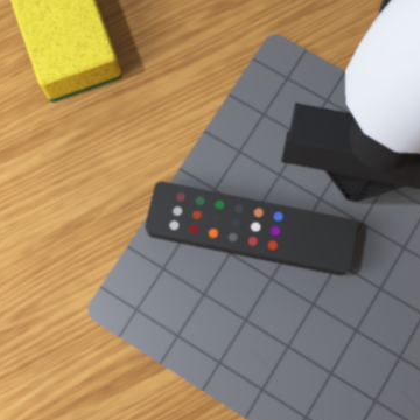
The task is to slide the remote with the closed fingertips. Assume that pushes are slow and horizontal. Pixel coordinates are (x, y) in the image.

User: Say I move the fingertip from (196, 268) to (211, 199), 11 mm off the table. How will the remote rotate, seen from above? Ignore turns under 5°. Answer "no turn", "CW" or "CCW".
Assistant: CW

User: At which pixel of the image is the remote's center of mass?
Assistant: (250, 228)

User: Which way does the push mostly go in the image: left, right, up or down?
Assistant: up
